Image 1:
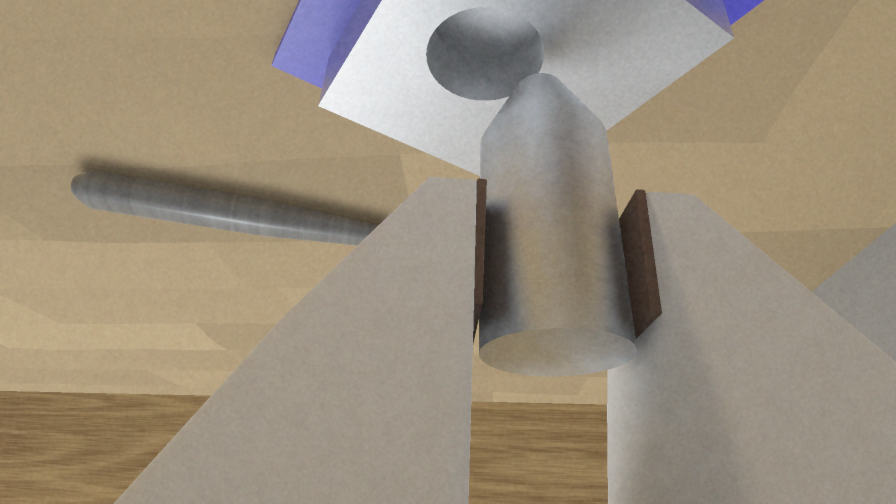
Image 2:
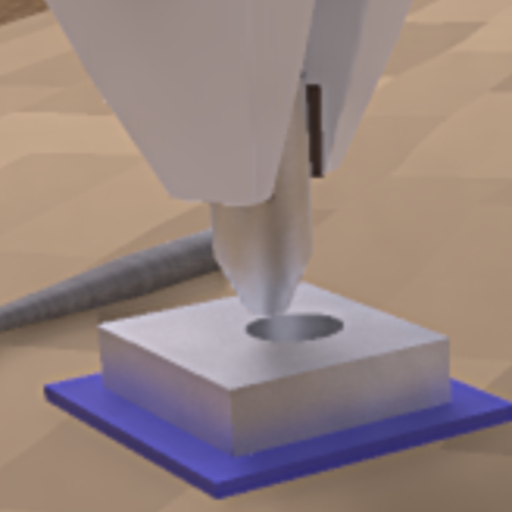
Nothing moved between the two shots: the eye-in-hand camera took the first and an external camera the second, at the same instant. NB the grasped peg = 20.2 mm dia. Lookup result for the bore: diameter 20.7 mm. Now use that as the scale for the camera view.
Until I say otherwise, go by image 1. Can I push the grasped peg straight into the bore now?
No. Move the grasped peg 9.3 mm to the left and 2.2 mm nearer to the camera. Then push it straight in.
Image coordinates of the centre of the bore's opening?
[484, 58]
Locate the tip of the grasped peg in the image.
[538, 91]
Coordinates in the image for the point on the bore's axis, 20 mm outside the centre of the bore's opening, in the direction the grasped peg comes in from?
[482, 147]
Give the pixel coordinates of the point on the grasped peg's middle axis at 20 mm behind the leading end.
[545, 187]
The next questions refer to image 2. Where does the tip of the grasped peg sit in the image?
[267, 309]
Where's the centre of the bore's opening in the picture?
[294, 327]
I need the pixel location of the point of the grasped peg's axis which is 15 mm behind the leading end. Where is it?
[263, 237]
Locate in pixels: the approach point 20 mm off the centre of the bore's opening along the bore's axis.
[289, 232]
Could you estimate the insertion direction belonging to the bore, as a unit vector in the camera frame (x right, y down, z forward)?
[0.04, 0.92, 0.38]
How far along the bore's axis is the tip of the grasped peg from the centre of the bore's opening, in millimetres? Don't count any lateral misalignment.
6.3 mm
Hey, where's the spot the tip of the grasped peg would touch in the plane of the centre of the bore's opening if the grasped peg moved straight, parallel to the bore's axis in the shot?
[269, 339]
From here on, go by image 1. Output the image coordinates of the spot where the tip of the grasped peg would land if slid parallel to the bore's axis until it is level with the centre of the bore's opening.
[537, 65]
